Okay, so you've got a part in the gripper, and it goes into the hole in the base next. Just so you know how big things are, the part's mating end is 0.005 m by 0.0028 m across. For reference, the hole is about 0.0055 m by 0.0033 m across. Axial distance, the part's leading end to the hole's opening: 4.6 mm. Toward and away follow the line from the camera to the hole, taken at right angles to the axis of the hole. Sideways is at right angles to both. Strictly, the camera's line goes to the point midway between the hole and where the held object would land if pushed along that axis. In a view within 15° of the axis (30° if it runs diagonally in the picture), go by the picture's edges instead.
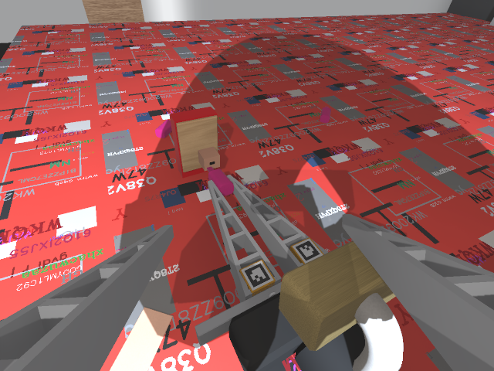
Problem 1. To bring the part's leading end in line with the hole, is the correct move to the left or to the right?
right
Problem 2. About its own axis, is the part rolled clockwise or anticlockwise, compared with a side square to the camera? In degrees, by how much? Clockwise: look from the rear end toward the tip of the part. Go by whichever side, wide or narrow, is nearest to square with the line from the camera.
Hard to tell from this view: probably between 81° clockwise and 17° clockwise. I'd look again from closer, or from another side.
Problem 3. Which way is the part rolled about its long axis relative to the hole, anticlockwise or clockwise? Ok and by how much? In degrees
Hard to tell from this view: somewhere between 41° clockwise and 23° anticlockwise. I'd look again from closer, or from another side.
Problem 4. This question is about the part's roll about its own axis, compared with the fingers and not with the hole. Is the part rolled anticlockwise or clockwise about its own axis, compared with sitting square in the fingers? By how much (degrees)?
Can't tell exactly from this view: probably between 43° clockwise and 21° anticlockwise. I'd look again from closer, or from another side.
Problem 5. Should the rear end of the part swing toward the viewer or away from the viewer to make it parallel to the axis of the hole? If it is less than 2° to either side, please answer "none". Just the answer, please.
away
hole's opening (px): (212, 163)
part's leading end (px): (209, 168)
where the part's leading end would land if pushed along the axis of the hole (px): (207, 165)
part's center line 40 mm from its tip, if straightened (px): (225, 193)
